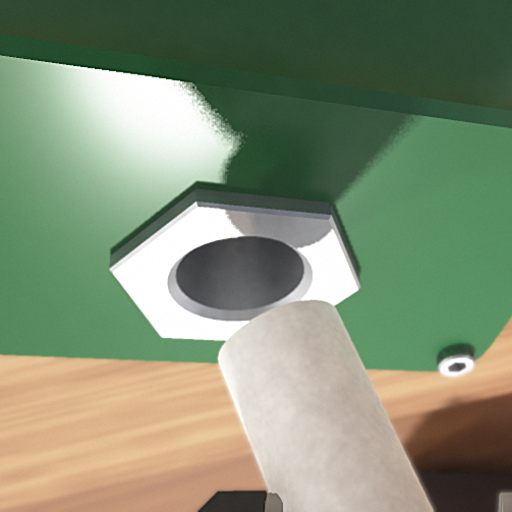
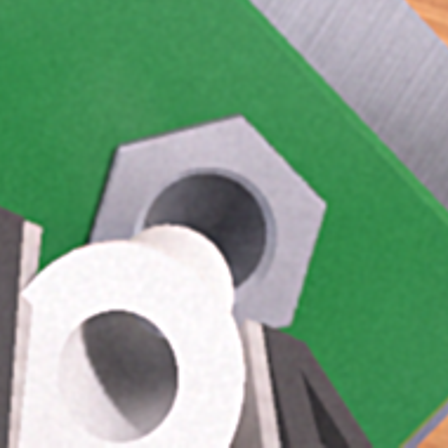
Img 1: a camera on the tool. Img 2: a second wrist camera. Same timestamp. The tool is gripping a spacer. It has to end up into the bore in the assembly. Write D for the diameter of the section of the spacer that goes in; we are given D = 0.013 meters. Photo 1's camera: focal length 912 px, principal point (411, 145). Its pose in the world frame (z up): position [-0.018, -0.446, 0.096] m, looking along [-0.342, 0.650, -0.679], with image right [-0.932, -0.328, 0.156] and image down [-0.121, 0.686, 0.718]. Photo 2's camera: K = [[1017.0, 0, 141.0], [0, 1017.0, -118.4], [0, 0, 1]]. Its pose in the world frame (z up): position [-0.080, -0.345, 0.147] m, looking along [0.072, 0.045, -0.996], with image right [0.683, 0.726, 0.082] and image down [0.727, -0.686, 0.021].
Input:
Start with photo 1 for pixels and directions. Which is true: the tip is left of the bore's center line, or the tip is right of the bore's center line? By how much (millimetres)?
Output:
Right, 3.7 mm
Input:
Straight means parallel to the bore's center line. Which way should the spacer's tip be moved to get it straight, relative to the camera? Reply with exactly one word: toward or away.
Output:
away
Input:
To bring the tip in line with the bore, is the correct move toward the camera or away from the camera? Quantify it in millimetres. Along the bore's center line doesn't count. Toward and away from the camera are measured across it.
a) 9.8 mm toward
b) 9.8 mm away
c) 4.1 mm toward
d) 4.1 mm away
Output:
d
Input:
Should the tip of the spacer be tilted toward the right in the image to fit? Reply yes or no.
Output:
yes
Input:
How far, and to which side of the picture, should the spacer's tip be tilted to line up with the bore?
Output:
18° to the right
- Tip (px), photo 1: (279, 337)
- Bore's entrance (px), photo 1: (241, 281)
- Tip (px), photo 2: (168, 291)
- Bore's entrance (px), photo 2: (205, 238)
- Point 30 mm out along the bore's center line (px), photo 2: (258, 371)
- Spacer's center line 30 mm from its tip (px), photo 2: (125, 361)
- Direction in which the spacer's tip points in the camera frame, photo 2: [0.13, 0.22, 0.97]
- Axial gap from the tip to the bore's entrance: 10.3 mm
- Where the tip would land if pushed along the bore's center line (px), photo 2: (158, 253)
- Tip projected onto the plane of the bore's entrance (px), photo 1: (273, 257)
